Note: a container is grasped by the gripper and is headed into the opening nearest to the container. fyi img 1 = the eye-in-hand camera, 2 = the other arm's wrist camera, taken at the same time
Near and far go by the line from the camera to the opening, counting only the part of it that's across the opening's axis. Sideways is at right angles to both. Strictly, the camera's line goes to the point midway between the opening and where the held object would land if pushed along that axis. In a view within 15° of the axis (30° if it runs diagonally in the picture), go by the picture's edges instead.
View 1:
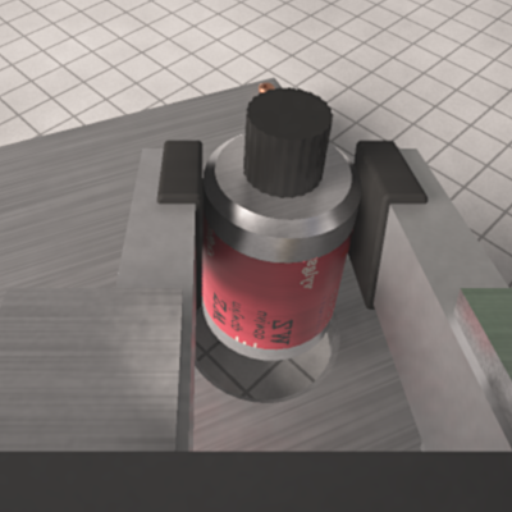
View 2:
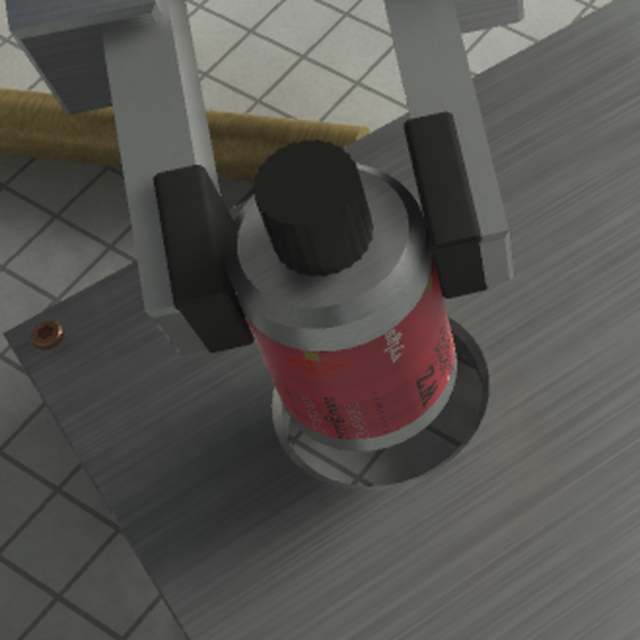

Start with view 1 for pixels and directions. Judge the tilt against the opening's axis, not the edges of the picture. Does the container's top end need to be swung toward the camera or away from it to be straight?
The top end needs to be swung toward the camera.

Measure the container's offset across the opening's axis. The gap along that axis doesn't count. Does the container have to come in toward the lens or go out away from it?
in

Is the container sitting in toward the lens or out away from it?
out
